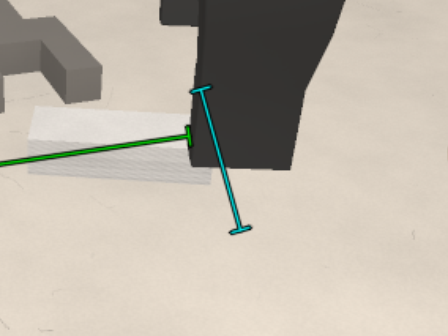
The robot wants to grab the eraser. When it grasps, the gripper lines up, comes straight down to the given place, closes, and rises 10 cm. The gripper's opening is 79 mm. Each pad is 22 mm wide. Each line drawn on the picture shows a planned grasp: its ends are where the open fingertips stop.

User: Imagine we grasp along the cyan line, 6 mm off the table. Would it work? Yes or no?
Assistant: Yes
